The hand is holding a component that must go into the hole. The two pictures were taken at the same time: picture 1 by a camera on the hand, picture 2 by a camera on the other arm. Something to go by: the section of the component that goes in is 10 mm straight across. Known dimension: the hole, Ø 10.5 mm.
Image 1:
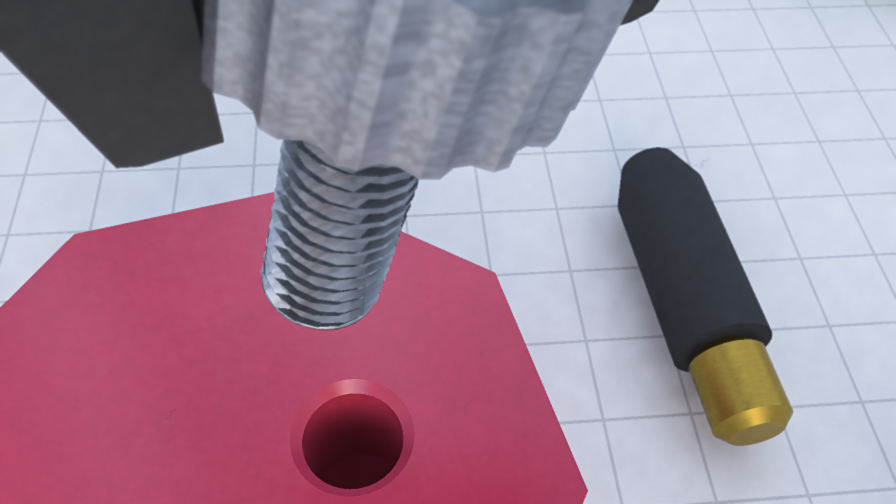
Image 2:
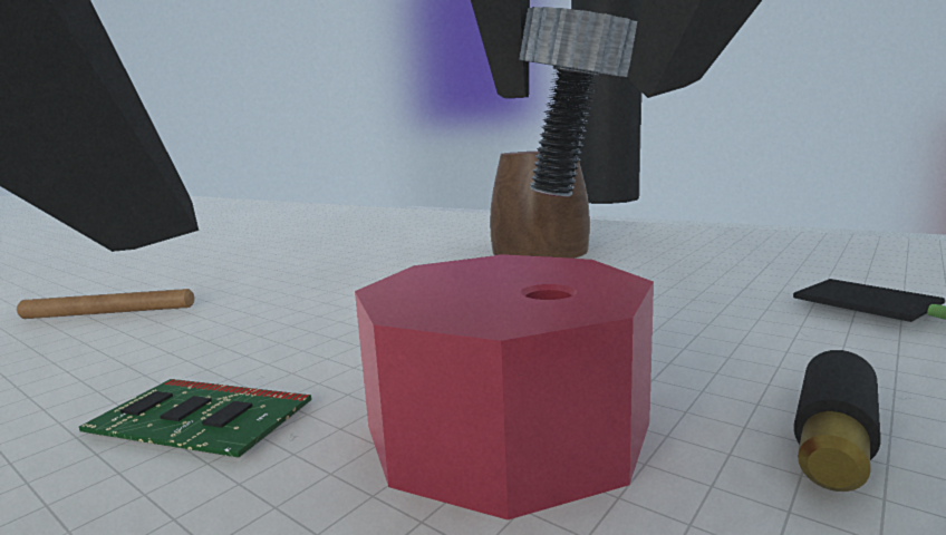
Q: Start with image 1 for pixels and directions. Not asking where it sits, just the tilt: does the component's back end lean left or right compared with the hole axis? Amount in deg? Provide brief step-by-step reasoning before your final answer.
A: Tip at (320, 282)
20 mm back along its center line: (366, 105)
If it were straight, that would be at (292, 107)
The difference has a component of 73.2 px right
At about 15.83 px/mm, that's 73.2 / 15.83 = 4.6 mm
Its back end leans asin(4.6 / 20) = 13° that way, so its tip points left
Answer: Right, 13°
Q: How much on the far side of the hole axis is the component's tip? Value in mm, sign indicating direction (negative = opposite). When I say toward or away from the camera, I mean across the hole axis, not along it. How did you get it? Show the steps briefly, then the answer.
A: Image 1: tip at (320, 282), hole at (352, 435)
Image 2: tip at (550, 191), hole at (548, 291)
Let g be the gap along the axis, d the offset away from image 1's camera, and s the offset to the right in image 1
s ≈ -0.8 mm
In image 1 it looks 12.6 mm out along the axis: 0.39 g + 0.92 d + 0.01 s = 12.6
In image 2 it looks 22.6 mm out along the axis: 0.96 g + 0.25 d - 0.11 s = 22.6
Solving: g = 22.3 mm, d = 4.2 mm
Answer: 4.2
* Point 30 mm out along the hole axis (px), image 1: (329, 270)
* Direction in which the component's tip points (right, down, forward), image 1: [-0.26, 0.60, 0.76]
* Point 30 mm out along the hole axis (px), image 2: (546, 157)
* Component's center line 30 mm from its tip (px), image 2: (579, 50)
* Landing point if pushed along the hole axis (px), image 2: (552, 286)
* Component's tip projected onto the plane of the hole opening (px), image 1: (338, 399)
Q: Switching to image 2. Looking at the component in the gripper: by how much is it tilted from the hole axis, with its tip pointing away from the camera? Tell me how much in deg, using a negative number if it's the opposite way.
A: 6
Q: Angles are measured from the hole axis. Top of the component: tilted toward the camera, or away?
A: Toward
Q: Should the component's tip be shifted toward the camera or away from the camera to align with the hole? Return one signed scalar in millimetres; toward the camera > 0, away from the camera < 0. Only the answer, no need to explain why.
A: 4.2
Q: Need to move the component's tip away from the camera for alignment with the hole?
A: No
